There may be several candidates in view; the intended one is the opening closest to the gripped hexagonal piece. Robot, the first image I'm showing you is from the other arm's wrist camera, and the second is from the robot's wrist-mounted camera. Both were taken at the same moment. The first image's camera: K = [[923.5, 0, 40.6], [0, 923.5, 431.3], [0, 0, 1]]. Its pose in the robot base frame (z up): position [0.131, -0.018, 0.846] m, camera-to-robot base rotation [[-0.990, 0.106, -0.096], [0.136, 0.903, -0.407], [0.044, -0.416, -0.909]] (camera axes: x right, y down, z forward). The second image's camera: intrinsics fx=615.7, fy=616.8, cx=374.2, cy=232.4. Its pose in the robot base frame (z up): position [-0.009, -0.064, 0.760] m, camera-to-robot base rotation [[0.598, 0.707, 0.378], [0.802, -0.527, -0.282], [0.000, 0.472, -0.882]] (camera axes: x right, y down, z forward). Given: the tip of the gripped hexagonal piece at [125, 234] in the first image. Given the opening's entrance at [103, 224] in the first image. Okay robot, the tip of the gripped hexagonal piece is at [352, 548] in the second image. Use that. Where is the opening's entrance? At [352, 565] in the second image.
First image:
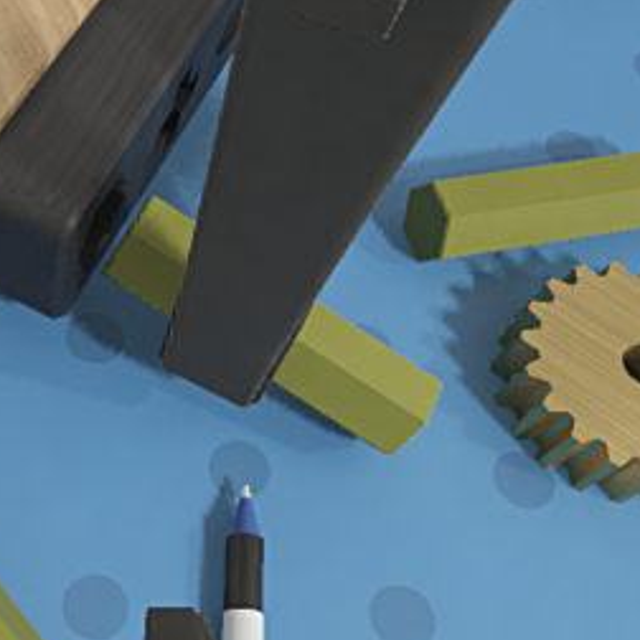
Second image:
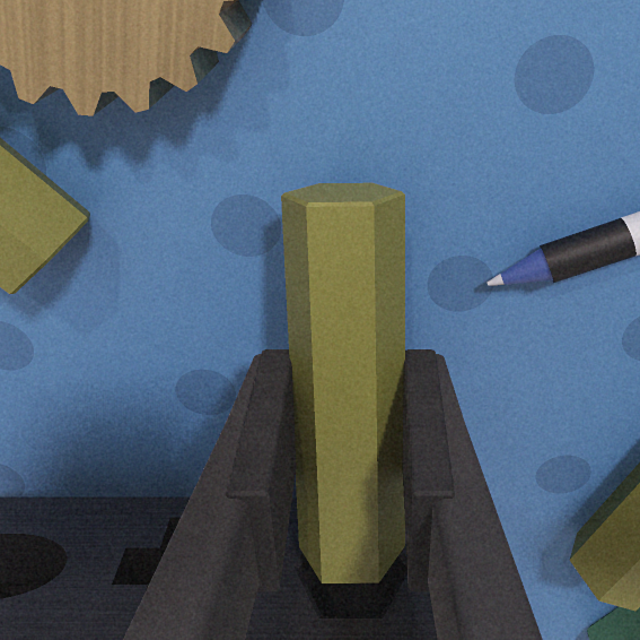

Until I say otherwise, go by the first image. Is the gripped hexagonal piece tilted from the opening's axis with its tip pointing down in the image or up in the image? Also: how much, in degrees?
up, 7°

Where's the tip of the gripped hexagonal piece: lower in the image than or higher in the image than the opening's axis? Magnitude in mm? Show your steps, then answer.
Tip at [125, 234], opening at [103, 224]
Gap along the axis ≈ 5.8 mm
Pushed straight in, it lands at [103, 224]
Its miss has a component of 0.0 px up in the image
Scale that way ≈ 4.49 px/mm
Offset = 0.0 / 4.49 = 0.0 mm
So: 0.0 mm

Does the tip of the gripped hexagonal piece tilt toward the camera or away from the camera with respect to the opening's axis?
toward
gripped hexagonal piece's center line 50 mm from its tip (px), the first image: [308, 352]
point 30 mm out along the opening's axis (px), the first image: [222, 280]
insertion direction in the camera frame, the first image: [-0.87, -0.46, 0.17]
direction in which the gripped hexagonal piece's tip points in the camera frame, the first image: [-0.85, -0.53, -0.06]
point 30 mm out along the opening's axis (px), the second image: [350, 470]
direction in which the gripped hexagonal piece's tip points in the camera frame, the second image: [0.01, 0.97, 0.25]
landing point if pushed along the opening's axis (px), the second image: [352, 565]
